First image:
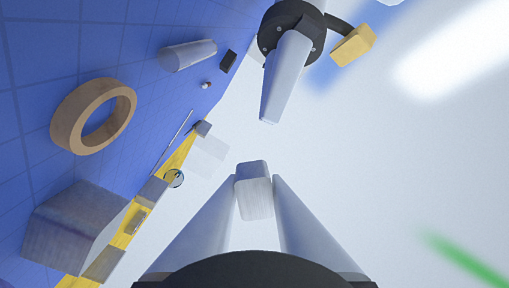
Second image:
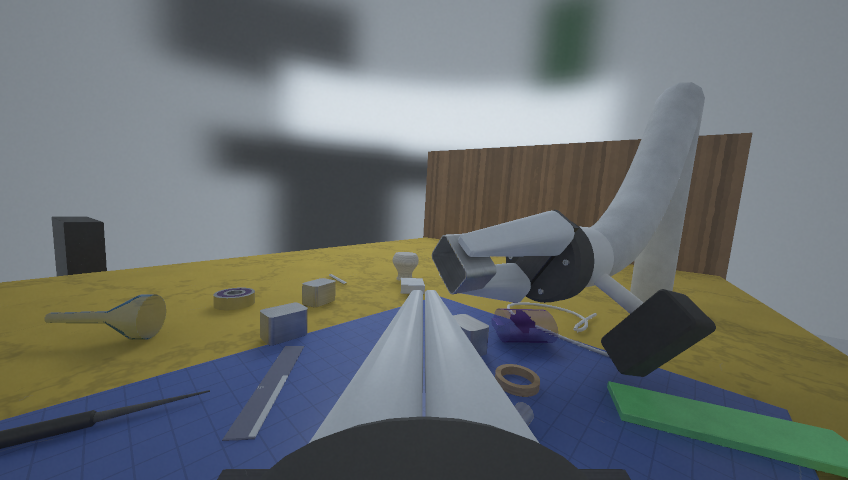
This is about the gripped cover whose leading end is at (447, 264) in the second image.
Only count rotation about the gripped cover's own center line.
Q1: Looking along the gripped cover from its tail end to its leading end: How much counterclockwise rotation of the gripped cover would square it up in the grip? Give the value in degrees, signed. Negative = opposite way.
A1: -8

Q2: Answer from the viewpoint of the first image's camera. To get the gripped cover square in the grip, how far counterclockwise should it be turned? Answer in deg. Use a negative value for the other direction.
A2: -8

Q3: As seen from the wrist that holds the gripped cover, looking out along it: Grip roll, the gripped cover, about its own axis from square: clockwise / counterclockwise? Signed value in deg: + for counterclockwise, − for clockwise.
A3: 8

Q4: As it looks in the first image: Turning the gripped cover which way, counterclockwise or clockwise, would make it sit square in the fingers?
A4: clockwise
